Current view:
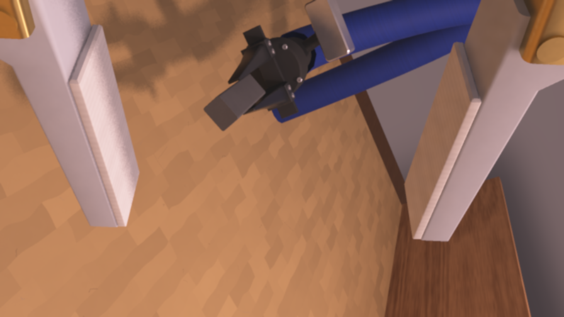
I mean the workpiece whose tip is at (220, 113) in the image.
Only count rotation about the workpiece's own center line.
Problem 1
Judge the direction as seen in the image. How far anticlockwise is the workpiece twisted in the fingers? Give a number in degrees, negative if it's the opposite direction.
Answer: 17
